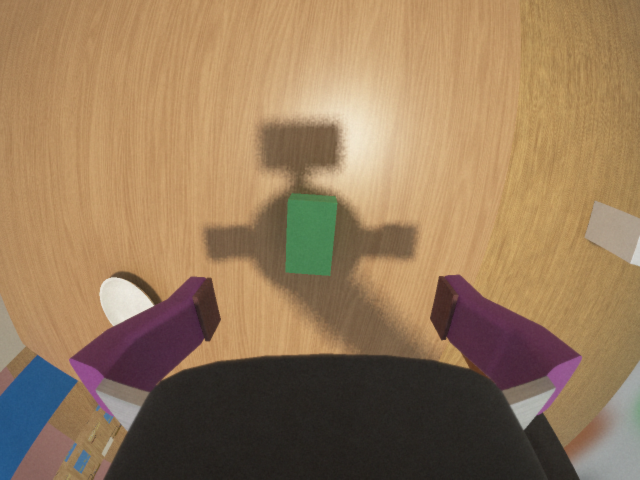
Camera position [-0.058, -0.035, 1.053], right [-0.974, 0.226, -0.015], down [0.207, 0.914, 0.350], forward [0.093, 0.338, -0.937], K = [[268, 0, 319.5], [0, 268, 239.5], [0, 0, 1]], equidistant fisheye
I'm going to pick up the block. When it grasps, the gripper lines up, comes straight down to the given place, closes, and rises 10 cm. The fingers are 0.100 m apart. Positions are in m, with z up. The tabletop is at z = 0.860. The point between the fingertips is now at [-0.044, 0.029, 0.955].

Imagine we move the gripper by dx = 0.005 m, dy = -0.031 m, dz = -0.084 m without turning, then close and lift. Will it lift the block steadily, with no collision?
Yes

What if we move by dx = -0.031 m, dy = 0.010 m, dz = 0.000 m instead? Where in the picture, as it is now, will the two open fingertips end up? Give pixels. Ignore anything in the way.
[286, 308] and [488, 298]

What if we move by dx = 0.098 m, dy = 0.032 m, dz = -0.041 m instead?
[147, 320] and [267, 331]
